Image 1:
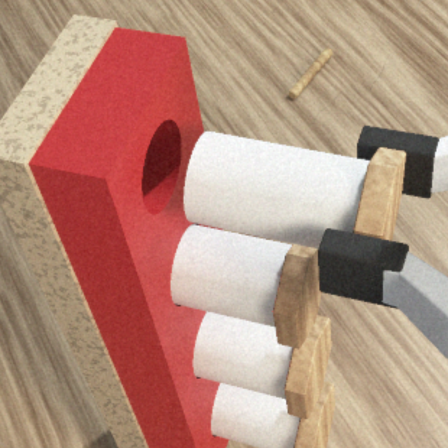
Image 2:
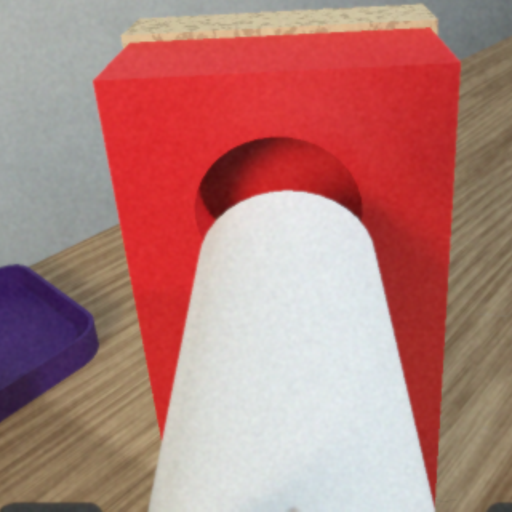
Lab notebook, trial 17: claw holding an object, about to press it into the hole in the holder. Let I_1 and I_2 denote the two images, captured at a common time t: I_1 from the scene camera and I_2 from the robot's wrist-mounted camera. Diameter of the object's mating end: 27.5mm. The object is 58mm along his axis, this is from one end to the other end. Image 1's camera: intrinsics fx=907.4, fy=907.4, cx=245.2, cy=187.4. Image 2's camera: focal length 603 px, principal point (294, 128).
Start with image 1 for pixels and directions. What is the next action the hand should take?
Swing the object's rear end 2.2 deg nearer to the camera, pivoting on its tip. Move the object 0.8 mm toward the top of the picture and 3.3 mm nearer to the camera. Then guide it straight in.
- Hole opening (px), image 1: (162, 167)
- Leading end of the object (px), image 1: (200, 176)
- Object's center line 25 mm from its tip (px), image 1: (281, 192)
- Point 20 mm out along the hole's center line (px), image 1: (225, 179)
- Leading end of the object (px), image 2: (287, 267)
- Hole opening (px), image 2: (278, 213)
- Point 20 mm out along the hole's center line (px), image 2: (275, 287)
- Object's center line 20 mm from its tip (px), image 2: (289, 367)
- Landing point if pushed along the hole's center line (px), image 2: (288, 228)
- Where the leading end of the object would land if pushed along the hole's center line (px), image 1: (166, 170)
